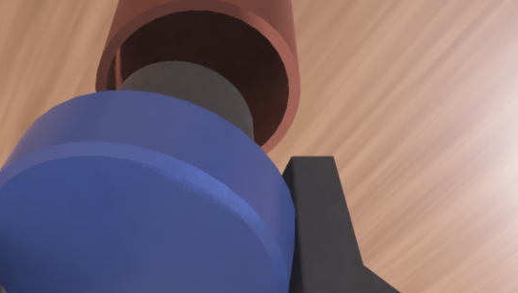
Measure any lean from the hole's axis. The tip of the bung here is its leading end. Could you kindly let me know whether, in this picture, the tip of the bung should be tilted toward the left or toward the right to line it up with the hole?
The tip should be tilted toward the left.

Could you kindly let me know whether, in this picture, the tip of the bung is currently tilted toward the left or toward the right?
The tip is tilted toward the right.

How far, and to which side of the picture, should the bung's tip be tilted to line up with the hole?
8° to the left

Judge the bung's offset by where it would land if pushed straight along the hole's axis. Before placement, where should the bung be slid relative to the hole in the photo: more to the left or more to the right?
It should be slid more to the right.

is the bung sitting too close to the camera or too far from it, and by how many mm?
too far from the camera, 2 mm

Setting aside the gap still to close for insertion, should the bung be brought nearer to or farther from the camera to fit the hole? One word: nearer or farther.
nearer
